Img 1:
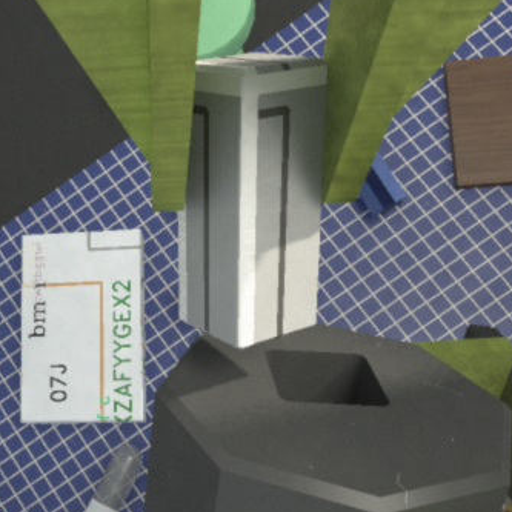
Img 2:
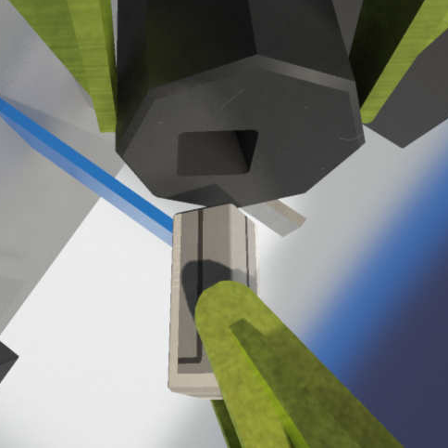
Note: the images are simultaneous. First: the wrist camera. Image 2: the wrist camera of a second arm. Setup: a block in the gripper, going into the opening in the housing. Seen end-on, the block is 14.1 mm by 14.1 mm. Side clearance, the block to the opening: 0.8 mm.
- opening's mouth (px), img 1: (324, 376)
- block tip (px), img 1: (246, 325)
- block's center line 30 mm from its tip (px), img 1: (249, 113)
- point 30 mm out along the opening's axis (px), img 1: (361, 180)
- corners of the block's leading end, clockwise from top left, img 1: (185, 322), (251, 303), (309, 328), (239, 350)
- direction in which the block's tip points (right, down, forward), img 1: [0.06, 0.92, 0.38]
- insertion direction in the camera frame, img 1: [-0.04, 0.89, 0.45]
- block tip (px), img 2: (215, 217)
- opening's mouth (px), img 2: (215, 154)
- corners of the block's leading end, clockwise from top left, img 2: (176, 212), (229, 201), (254, 222), (203, 231)
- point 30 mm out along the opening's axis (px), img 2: (229, 292)
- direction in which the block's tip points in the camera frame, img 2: [0.06, -0.91, 0.41]
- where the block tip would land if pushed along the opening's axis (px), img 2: (213, 186)
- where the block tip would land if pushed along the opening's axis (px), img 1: (239, 373)
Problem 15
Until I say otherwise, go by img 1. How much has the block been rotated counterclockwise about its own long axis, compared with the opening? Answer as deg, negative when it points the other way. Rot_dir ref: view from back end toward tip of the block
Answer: 32
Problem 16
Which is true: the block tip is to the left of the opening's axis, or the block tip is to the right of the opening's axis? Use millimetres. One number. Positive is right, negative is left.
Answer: -12
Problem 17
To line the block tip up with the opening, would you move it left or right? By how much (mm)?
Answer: right, 12 mm
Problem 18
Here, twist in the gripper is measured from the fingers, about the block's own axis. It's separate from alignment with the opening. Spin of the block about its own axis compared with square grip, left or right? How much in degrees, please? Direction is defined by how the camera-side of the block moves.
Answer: right, 32 deg
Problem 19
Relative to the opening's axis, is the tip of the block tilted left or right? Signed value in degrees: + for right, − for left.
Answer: 7
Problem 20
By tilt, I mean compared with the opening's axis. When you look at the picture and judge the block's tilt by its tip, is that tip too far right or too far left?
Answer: The tip is too far right.
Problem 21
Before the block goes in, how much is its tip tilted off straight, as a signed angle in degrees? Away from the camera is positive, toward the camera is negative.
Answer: -2°
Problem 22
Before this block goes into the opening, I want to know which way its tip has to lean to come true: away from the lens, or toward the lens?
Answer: Away from the lens
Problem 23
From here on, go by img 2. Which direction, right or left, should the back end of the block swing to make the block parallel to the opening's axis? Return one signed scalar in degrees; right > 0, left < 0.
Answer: 5
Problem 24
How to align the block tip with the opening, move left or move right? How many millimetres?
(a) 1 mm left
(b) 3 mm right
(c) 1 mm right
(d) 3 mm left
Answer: c
